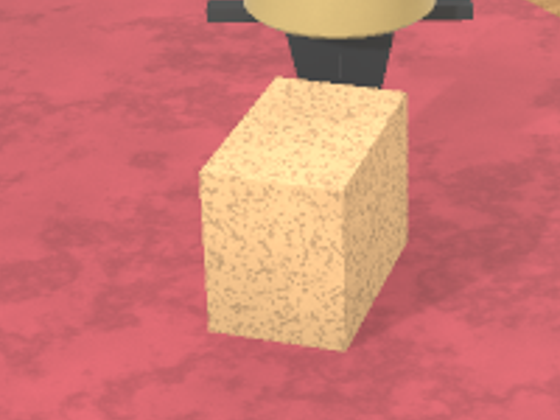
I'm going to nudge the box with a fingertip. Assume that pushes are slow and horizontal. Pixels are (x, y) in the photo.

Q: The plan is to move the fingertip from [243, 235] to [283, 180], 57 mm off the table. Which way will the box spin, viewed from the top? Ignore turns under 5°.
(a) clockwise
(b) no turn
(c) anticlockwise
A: b
